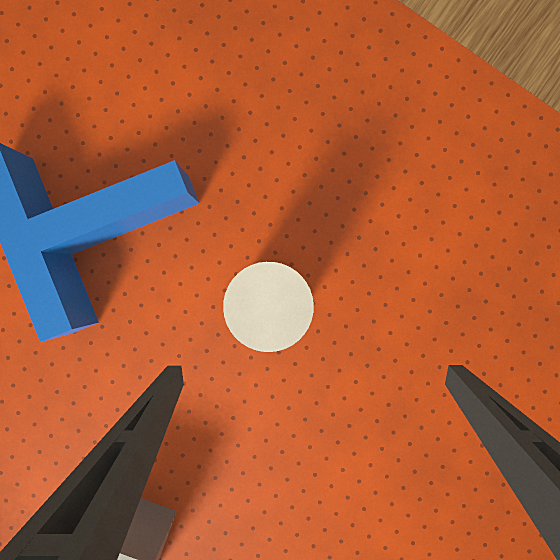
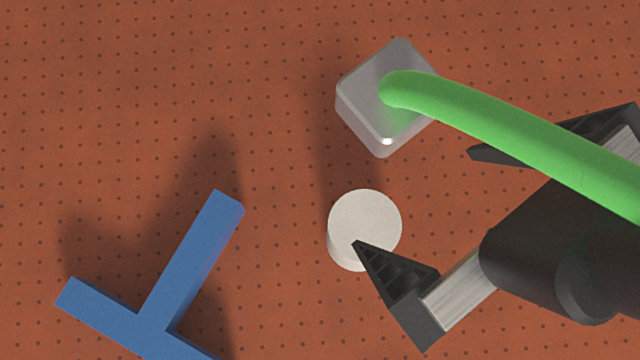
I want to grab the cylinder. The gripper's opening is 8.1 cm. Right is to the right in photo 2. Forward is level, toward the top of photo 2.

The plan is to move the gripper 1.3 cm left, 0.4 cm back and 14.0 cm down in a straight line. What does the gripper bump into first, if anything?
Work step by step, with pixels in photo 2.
Path of the gripper's tip: [415, 199] to [372, 239]
Height above the table: 16.0 cm to 2.0 cm
Nothing is in the way.
Answer: Nothing
